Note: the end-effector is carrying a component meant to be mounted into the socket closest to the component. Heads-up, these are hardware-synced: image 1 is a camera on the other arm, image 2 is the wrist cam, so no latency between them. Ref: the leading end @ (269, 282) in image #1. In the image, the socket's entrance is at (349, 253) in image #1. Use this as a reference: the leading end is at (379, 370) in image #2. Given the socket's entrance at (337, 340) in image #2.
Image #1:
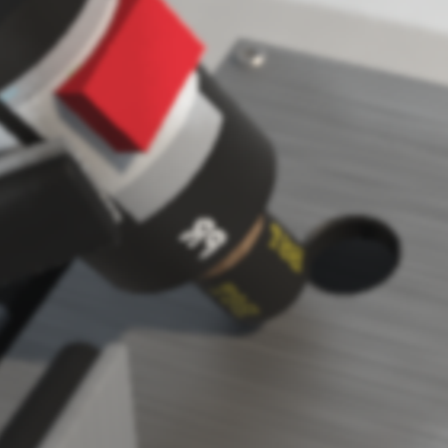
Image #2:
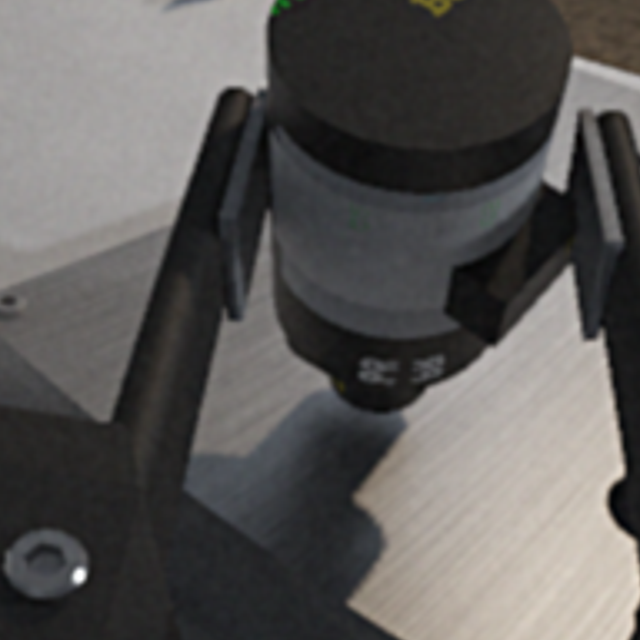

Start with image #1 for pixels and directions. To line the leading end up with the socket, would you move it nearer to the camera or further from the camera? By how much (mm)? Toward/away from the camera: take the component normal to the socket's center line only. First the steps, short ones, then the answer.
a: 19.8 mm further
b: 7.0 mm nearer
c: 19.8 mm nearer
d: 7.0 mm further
Image #1: leading end at (269, 282), socket at (349, 253)
Image #2: leading end at (379, 370), socket at (337, 340)
Let g be the gap along the axis, d the offset away from image #1's camera, and s the offset to the right in image #1
s ≈ -14.2 mm
In image #1 it looks -2.3 mm out along the axis: 0.63 g + 0.77 d + 0.04 s = -2.3
In image #2 it looks 7.1 mm across the axis (right is positive): -1.0 d - 0.01 s = 7.1
Solving: g = 5.8 mm, d = -7.0 mm
Final answer: d
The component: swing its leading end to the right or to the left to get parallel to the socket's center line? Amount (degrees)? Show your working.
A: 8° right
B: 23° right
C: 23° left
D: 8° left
Leading end at (269, 282)
50 mm back along its center line: (71, 96)
If it were straight, that would be at (213, 61)
The difference has a component of 148.9 px to the left
At about 7.6 px/mm, that's 148.9 / 7.6 = 19.6 mm
Its rear end leans asin(19.6 / 50) = 23° that way, so its leading end points to the right
Final answer: C
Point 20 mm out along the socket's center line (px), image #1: (336, 177)
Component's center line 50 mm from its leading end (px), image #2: (403, 171)
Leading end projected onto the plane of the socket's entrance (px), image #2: (374, 397)
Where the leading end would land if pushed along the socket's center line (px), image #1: (274, 303)
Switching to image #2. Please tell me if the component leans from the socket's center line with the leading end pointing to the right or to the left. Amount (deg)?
Right, 2°
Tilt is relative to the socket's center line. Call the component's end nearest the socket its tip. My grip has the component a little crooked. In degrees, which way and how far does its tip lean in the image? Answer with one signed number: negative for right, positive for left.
-2°
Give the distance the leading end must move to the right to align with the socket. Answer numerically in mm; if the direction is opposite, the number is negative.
-7.5
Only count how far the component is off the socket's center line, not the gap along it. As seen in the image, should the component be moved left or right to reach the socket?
Left
